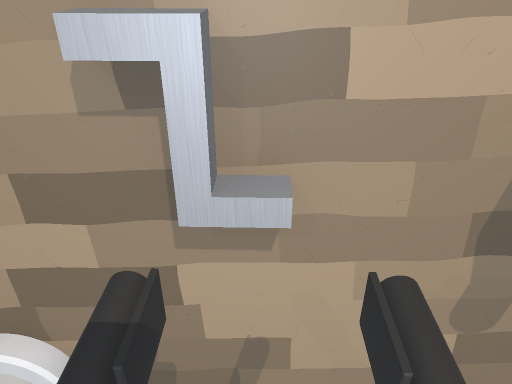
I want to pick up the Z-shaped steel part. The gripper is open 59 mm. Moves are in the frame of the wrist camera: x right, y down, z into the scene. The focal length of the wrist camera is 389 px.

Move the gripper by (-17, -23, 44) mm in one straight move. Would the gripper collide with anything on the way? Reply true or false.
false

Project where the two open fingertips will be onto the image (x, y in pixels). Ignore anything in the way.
(145, 208) and (290, 210)

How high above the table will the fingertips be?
51 mm

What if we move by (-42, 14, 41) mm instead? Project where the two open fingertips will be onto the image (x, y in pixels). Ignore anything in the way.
(81, 301) and (228, 304)
